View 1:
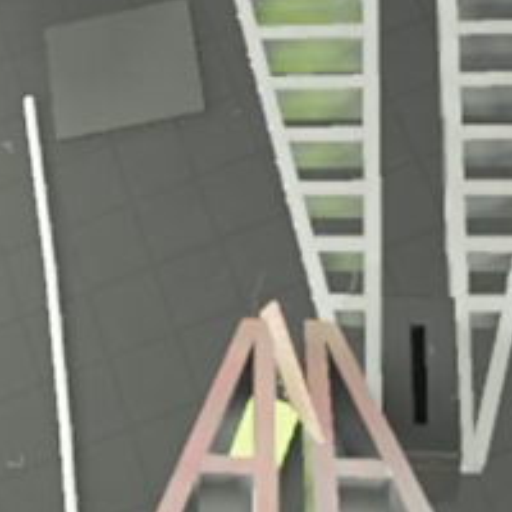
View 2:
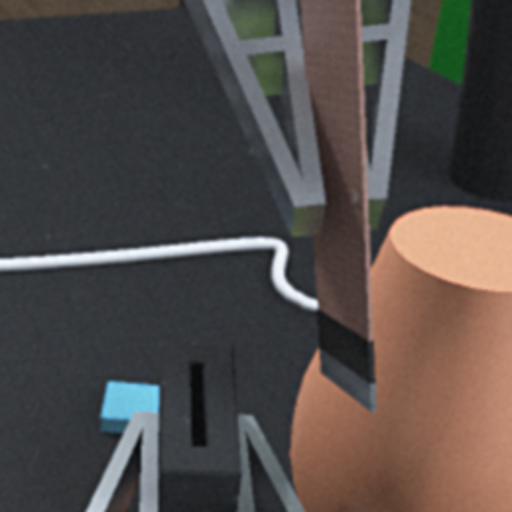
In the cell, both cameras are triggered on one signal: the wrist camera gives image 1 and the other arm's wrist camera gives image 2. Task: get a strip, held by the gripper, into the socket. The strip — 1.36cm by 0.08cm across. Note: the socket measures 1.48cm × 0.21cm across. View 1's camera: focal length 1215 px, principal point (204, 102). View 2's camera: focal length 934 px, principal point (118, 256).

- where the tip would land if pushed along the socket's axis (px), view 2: (343, 407)
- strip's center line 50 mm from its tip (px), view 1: (292, 369)

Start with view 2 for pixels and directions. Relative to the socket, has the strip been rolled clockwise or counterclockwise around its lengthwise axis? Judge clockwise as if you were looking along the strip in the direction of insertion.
counterclockwise

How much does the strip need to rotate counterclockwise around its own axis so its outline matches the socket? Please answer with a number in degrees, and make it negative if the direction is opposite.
-21

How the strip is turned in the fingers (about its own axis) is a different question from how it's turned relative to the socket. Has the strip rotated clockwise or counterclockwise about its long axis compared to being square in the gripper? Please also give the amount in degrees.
counterclockwise, 20°
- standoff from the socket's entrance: 3 mm
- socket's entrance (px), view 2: (198, 402)
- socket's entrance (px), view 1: (419, 371)

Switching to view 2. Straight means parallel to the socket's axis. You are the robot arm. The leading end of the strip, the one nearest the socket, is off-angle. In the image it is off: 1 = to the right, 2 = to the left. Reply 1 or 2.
1
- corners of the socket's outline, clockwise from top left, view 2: (190, 363), (204, 363), (207, 445), (191, 445)

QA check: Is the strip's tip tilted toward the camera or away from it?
The tip is tilted 21° toward the camera.

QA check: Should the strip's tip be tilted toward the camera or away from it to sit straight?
The tip should be tilted 21° away from the camera.
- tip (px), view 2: (347, 391)
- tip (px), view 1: (276, 359)
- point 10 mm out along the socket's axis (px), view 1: (420, 344)
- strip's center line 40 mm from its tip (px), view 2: (333, 98)
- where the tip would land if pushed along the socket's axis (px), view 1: (278, 368)
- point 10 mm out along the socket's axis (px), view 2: (201, 353)
